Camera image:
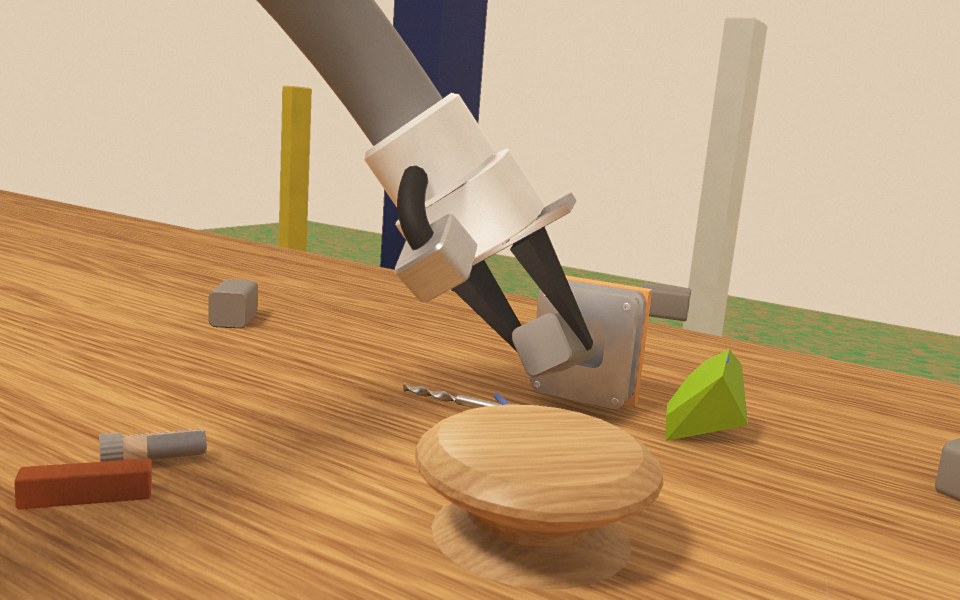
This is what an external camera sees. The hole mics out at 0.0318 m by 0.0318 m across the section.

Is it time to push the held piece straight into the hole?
Not yet. Tilt the held piece's back end 10° down in the image, pivoting on its tip. Twist it 34° clockwise, as seen from its back end. Shift the held piece 4.2 mm down in the image. Then push it straight in.
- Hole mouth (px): (580, 341)
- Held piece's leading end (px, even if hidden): (568, 341)
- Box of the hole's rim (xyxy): [554, 312, 607, 369]
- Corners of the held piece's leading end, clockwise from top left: (540, 330), (578, 312), (597, 353), (557, 371)
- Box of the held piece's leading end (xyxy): [540, 312, 597, 371]
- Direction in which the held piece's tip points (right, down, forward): [0.42, 0.00, 0.91]
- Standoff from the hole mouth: 22.0 mm
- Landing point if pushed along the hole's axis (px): (579, 334)
